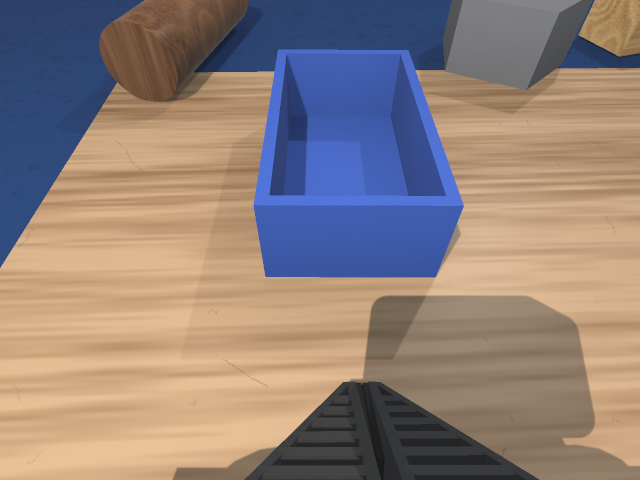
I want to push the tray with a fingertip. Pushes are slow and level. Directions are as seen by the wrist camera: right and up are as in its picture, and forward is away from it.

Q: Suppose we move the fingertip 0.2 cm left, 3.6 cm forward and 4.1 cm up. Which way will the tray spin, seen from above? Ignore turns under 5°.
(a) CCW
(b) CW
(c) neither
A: c
